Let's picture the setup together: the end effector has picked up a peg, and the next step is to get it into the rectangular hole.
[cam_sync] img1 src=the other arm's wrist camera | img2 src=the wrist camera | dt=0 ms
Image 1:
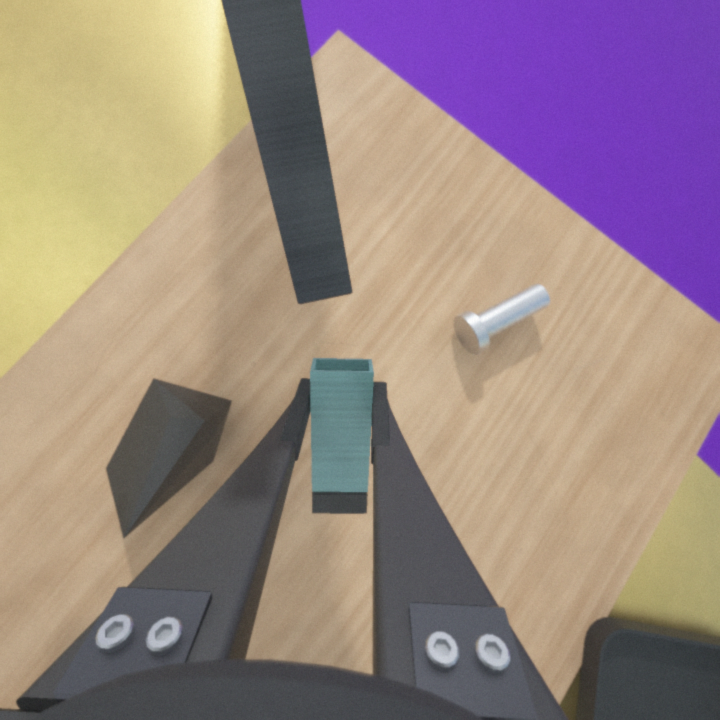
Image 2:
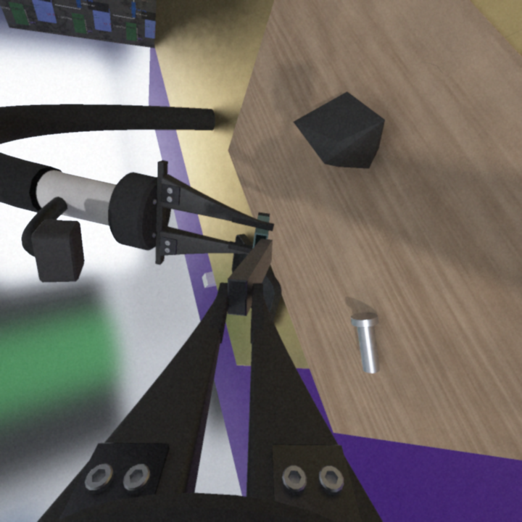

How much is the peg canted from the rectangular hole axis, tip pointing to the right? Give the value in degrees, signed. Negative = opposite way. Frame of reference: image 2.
7
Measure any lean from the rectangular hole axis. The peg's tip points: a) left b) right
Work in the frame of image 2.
b
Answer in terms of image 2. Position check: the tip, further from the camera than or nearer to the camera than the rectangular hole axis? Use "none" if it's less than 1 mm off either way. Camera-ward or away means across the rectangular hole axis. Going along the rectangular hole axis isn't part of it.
Nearer
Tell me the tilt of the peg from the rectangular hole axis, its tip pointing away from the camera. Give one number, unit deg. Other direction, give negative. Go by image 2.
12
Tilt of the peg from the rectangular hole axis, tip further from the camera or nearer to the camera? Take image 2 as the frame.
Further
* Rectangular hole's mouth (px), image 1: [342, 364]
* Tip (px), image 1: [324, 295]
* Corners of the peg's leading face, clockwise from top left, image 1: [299, 296], [347, 286], [350, 294], [300, 304]
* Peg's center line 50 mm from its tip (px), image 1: [289, 132]
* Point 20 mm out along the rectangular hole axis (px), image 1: [343, 310]
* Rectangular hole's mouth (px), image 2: [260, 244]
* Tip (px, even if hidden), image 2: [266, 250]
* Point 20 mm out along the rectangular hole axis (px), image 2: [258, 254]
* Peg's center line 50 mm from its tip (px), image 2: [256, 266]
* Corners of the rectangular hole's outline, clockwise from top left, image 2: [255, 234], [266, 235], [264, 254], [253, 253]
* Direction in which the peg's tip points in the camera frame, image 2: [0.15, -0.26, 0.95]
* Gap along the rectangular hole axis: 24 mm
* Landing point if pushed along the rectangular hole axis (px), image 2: [267, 239]
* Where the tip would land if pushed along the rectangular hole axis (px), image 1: [324, 358]
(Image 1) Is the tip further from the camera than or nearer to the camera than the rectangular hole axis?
Further
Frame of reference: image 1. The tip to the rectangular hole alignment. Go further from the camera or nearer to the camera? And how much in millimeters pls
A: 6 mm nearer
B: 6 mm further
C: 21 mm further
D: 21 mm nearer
A
